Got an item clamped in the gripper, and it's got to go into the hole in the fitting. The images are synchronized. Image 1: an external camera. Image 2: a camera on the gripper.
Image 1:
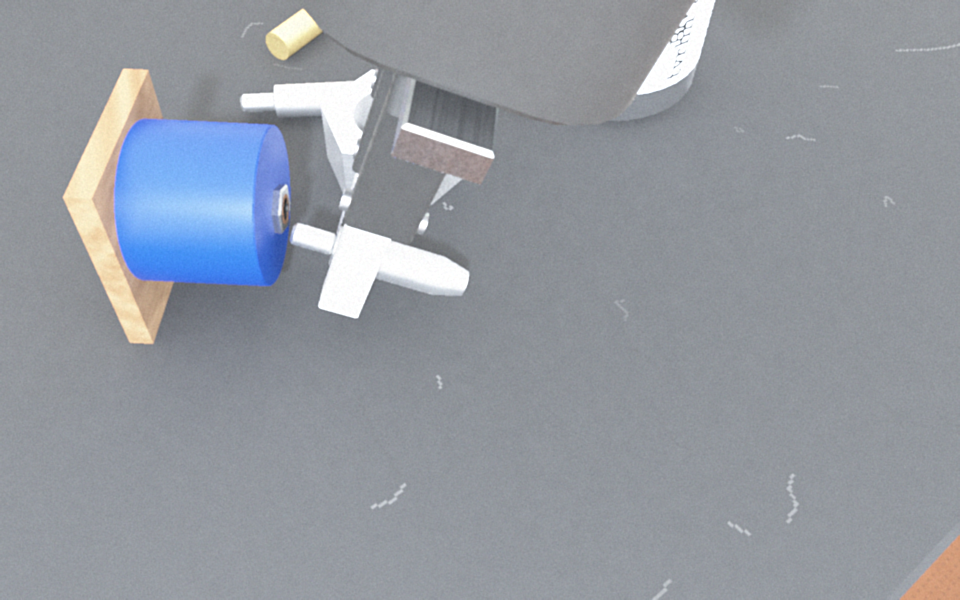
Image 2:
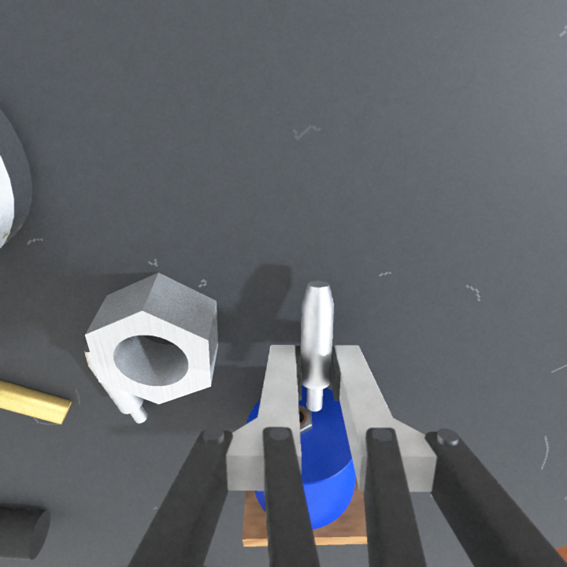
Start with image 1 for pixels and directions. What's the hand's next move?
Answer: Swing the item's back end 14 deg up in the image and 11 deg closer to the camera, pivoting on its tip. Move the item 5.8 mm up in the image and 3.3 mm farther from the camera. Then slide it straight in.
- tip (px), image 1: (291, 232)
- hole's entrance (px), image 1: (285, 208)
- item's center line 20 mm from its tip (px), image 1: (369, 255)
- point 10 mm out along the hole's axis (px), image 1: (325, 210)
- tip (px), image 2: (314, 408)
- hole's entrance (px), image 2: (295, 417)
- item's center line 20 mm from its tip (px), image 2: (316, 357)
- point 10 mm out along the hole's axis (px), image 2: (295, 398)
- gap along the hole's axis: 2.5 mm
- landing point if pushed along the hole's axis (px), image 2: (314, 412)
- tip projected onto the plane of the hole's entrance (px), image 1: (281, 232)
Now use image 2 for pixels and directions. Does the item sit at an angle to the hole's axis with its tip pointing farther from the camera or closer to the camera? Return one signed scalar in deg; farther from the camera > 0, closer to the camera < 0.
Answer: -18
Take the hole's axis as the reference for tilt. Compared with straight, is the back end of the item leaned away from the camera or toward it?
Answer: Away from the camera
